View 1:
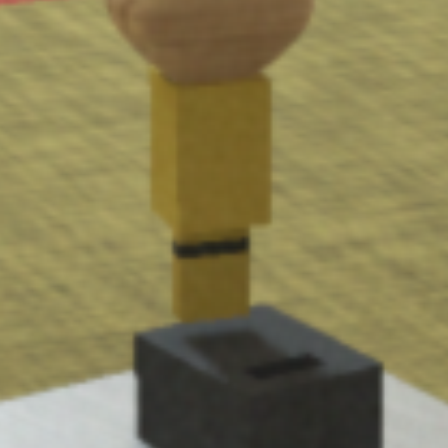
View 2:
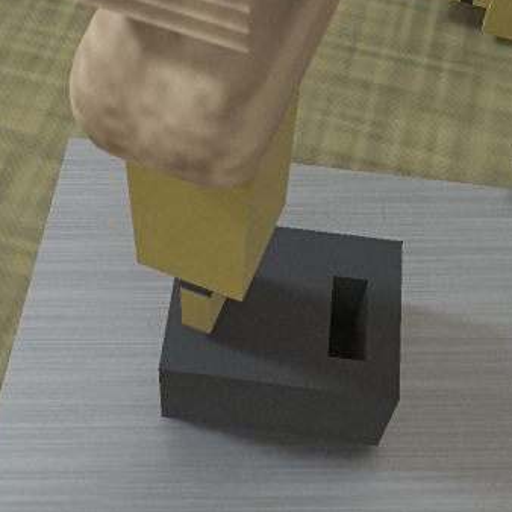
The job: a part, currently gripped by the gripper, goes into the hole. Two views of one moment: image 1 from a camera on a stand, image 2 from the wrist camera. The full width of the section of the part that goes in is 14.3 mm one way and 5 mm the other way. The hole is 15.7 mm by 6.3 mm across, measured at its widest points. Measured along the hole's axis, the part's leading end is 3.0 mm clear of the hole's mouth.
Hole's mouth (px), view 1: (284, 366)
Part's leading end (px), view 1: (211, 315)
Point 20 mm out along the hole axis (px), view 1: (284, 266)
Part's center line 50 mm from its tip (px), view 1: (210, 67)
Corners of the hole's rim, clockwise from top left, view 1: (240, 370), (308, 353), (327, 363), (259, 380)
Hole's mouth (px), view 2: (348, 317)
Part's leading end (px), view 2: (212, 295)
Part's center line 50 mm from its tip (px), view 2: (214, 108)
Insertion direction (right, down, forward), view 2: [-0.02, 0.57, 0.82]
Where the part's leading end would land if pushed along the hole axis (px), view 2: (211, 303)
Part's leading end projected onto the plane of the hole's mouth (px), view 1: (211, 330)

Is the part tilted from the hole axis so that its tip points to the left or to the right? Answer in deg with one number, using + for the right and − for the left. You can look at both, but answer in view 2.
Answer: 1

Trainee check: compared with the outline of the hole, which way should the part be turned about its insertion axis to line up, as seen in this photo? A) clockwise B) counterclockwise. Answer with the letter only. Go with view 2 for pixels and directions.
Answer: B

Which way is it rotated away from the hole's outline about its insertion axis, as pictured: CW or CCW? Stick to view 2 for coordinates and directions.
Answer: CW

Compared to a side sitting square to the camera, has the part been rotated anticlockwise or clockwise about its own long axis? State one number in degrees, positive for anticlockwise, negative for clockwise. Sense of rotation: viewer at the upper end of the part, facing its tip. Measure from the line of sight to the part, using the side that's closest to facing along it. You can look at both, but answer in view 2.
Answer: -22

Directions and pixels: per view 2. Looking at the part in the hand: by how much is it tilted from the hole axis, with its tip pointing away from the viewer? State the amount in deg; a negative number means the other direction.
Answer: 0

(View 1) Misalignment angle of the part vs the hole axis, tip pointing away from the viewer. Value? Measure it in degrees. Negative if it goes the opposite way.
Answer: -1

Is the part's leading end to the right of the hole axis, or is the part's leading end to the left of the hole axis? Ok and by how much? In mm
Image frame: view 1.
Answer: Left, 14 mm

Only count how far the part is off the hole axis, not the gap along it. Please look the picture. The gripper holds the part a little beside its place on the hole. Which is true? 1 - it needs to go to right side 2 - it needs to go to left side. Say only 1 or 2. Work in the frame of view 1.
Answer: 1
